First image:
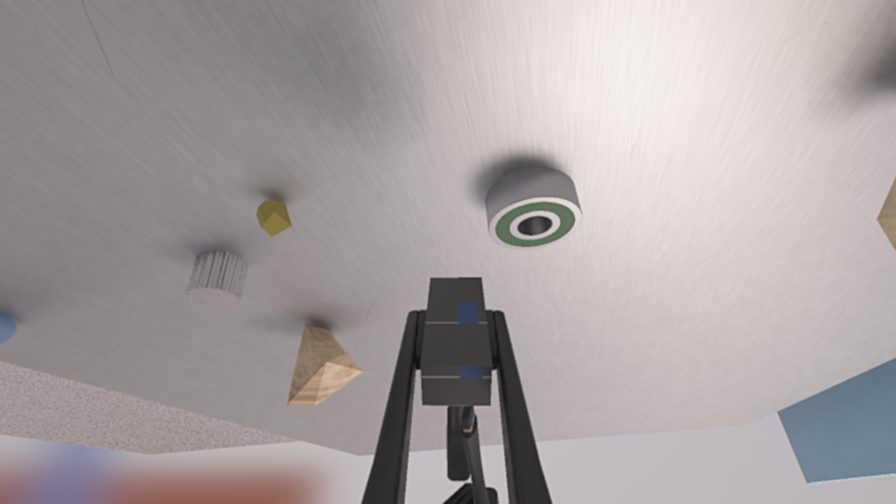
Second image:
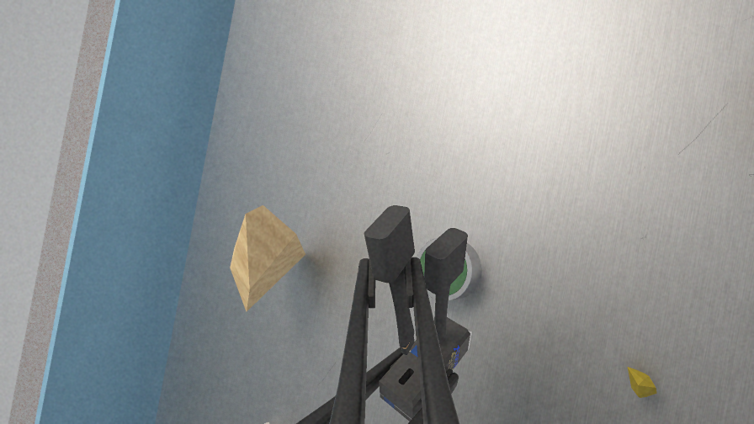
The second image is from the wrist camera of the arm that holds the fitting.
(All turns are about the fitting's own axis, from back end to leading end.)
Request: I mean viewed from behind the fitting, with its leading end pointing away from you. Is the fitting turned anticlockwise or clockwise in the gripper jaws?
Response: clockwise
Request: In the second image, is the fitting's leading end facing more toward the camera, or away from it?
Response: away
